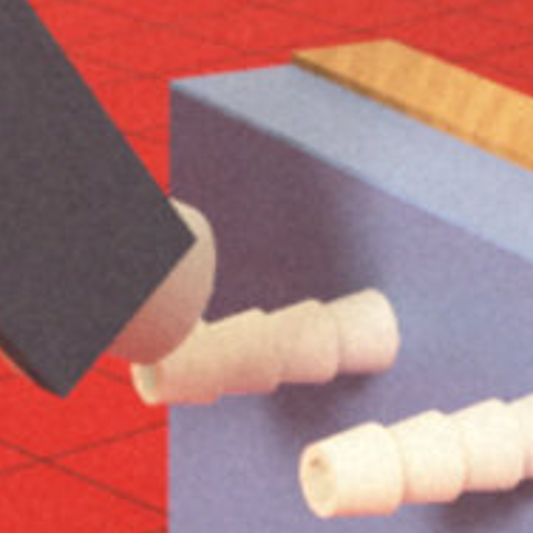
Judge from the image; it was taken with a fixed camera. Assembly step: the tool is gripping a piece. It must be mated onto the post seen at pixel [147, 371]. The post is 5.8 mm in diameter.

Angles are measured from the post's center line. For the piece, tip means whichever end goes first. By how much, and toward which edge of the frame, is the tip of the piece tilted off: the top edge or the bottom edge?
25° toward the bottom edge
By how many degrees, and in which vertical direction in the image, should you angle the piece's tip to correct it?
25° up
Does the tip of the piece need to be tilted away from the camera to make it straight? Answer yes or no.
no
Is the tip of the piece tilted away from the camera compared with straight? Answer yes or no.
yes
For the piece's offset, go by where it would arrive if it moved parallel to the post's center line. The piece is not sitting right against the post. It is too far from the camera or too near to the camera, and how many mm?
Too near to the camera, by 9.8 mm.
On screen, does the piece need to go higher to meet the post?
No
